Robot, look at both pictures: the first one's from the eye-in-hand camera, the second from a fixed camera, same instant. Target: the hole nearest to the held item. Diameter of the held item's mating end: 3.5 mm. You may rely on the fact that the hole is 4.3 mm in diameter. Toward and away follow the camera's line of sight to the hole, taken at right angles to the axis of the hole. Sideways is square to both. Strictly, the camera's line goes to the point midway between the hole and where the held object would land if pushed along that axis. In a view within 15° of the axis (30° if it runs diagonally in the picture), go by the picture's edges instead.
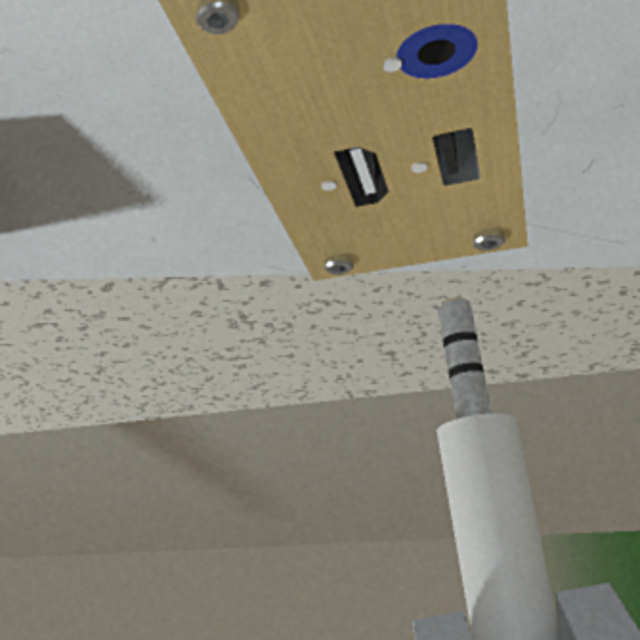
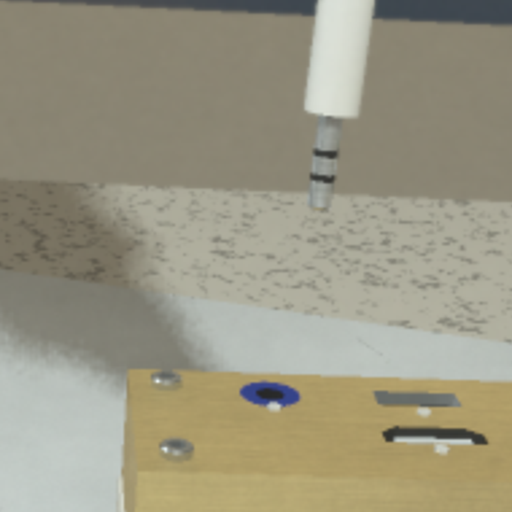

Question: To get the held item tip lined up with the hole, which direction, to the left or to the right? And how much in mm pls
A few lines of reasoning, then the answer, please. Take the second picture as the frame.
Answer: Leading end at (318, 208), hole at (270, 394)
Gap along the axis ≈ 29.4 mm
Pushed straight in, it lands at (300, 397)
Its miss has a component of 30.9 px to the right
Scale that way ≈ 6.8 px/mm
Offset = 30.9 / 6.8 = 4.5 mm
Final answer: left, 4.5 mm
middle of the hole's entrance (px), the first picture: (436, 52)
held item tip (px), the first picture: (452, 301)
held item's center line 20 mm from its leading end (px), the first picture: (486, 482)
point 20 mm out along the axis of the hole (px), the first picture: (450, 204)
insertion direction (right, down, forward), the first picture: [0.03, -0.94, 0.34]
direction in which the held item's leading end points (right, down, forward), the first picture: [-0.06, -0.94, 0.32]
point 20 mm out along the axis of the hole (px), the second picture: (281, 267)
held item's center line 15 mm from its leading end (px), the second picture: (332, 104)
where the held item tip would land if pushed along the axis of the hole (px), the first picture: (433, 78)
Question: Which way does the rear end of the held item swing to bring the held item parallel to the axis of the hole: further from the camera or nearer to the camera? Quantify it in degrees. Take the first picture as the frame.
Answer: nearer, 3°
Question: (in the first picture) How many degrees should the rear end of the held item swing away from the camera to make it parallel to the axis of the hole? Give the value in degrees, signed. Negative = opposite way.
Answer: -3
